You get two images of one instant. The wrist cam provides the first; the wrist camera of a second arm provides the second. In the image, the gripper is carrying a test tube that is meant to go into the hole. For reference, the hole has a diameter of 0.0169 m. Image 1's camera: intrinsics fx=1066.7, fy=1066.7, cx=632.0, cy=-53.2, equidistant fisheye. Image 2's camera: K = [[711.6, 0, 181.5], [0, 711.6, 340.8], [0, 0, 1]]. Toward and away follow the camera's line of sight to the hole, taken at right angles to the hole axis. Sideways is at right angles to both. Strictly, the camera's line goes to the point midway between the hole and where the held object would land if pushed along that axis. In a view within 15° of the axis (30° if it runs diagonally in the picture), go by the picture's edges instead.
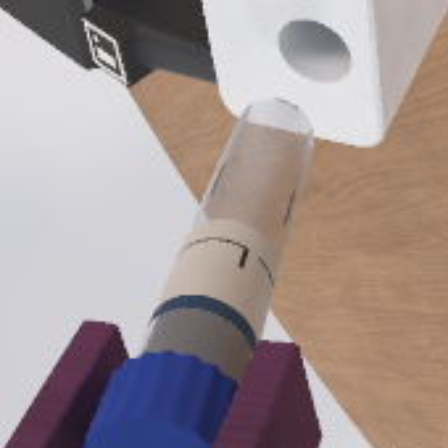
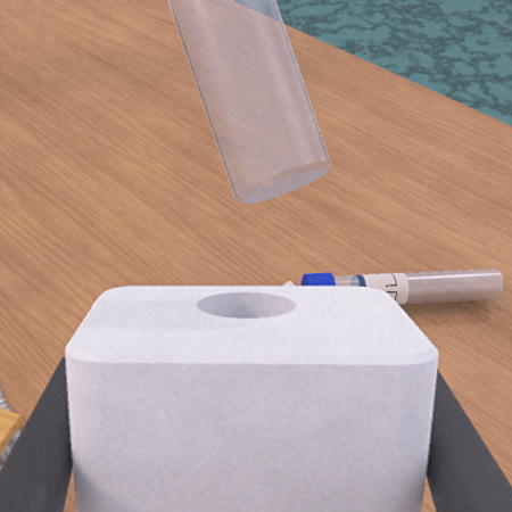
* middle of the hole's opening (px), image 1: [314, 51]
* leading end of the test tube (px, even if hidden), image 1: [275, 132]
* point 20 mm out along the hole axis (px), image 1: [275, 114]
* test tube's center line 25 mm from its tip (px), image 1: [254, 191]
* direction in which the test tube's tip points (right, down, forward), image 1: [-0.15, -0.25, 0.95]
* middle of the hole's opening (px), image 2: [246, 304]
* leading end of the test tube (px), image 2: [284, 187]
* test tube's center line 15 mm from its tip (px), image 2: [253, 97]
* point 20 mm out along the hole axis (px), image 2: [247, 183]
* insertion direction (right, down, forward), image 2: [0.01, 0.95, 0.31]
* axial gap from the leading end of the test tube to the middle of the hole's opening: 1.95 cm
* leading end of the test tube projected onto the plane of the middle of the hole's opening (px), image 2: [280, 306]
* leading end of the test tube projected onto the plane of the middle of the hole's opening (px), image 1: [312, 71]

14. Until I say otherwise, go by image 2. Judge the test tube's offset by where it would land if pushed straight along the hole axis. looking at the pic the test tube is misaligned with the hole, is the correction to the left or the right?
to the left

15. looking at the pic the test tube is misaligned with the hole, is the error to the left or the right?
to the right

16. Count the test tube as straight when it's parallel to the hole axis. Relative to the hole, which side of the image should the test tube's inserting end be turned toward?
Left

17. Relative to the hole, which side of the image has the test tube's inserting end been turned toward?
Right

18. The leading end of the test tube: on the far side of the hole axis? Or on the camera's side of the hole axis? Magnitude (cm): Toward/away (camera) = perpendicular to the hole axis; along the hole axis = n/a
0.07 cm to the camera's side

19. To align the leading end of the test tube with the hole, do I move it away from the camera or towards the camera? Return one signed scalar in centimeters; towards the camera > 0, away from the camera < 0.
-0.07

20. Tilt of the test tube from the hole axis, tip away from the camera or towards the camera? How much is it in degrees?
16 degrees towards
